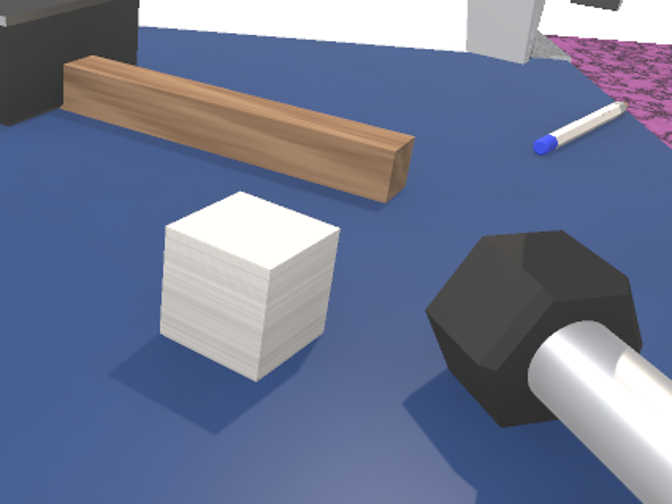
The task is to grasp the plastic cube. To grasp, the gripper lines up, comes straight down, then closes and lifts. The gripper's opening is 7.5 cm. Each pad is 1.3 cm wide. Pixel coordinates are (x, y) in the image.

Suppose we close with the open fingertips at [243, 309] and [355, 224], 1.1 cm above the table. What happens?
A finger hits the plastic cube on the way in.
